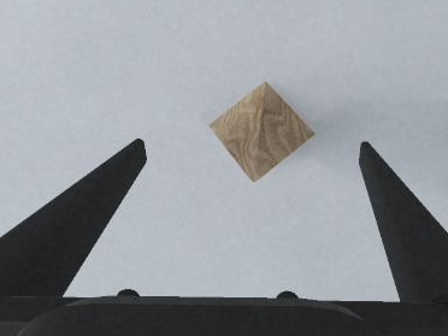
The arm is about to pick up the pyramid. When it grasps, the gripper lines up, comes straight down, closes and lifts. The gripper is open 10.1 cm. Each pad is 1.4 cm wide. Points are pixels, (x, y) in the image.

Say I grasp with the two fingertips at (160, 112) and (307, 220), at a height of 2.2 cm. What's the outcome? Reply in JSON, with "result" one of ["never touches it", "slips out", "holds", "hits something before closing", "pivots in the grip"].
{"result": "slips out"}
